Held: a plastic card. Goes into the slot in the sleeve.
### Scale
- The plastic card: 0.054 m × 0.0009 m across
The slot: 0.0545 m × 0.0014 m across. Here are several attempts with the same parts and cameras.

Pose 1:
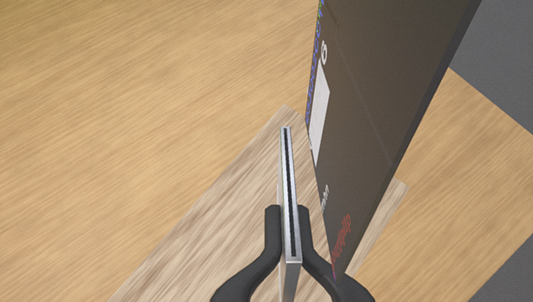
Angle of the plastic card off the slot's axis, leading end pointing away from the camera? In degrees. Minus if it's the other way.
0.0
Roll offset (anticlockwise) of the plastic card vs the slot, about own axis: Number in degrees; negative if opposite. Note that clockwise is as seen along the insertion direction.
1.4
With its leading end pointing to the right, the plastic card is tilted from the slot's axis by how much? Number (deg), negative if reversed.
0.0
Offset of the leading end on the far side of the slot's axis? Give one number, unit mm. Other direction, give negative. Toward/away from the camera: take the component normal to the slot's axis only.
-11.3
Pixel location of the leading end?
(317, 181)

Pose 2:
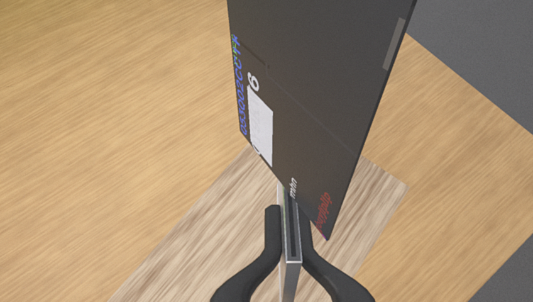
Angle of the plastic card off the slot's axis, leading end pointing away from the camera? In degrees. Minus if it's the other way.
2.1
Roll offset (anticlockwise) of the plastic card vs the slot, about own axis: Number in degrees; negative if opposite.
31.4
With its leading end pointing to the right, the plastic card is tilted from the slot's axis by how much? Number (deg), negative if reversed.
-0.1
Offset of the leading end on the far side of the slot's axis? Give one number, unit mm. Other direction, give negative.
0.1
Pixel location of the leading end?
(277, 177)

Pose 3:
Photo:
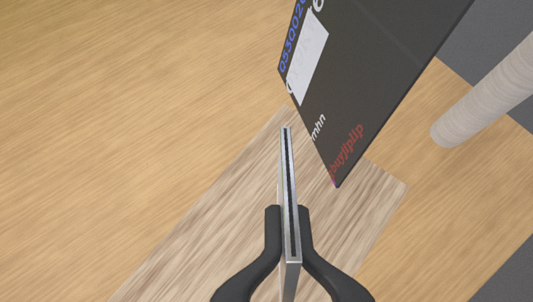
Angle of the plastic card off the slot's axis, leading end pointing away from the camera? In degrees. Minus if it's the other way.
1.0
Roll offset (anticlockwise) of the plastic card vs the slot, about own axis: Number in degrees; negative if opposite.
16.2
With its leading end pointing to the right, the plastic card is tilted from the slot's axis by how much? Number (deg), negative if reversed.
-12.8
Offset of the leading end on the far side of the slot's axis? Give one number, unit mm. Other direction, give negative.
10.3
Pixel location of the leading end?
(302, 118)

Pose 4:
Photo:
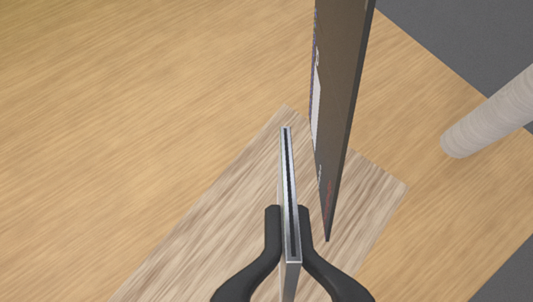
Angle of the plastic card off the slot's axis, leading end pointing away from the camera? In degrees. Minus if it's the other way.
-0.8
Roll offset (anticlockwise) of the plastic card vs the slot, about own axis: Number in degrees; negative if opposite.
-1.4
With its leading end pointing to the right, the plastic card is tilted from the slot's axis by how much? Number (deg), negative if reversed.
3.5
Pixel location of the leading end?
(316, 165)

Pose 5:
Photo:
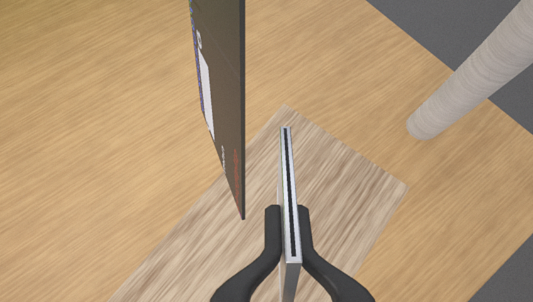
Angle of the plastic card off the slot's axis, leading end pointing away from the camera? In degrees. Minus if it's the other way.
-5.9
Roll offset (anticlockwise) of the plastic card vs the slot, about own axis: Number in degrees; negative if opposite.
20.5
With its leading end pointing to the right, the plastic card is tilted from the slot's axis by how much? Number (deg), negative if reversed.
-3.3
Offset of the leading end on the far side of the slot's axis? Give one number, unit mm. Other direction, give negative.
1.8
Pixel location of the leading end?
(218, 153)
